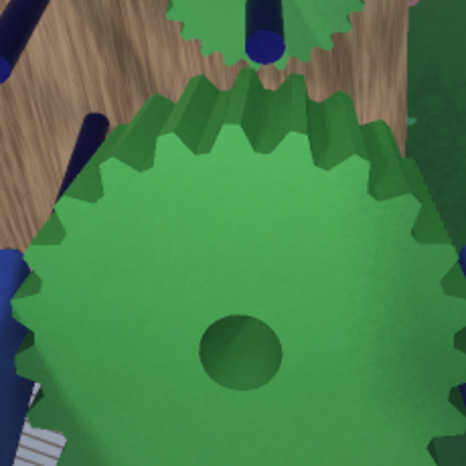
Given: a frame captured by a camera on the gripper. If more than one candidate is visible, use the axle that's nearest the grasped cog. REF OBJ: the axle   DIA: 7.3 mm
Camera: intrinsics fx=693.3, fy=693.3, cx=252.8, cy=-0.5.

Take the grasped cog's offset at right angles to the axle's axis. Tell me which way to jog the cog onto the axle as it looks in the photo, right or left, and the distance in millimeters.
Right, 2 millimeters
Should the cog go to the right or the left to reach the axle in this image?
The right
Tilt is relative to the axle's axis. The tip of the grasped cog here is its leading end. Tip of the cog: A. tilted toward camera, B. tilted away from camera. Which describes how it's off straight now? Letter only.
B
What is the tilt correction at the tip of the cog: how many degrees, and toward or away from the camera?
20° toward the camera
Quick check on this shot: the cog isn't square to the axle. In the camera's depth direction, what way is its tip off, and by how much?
Away from the camera, 20°
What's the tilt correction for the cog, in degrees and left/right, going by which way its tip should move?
3° left
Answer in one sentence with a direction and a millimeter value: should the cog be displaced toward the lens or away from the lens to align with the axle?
It should be displaced 2 mm toward the lens.
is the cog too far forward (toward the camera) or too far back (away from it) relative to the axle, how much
too far back, 2 mm
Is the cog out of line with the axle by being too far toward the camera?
No
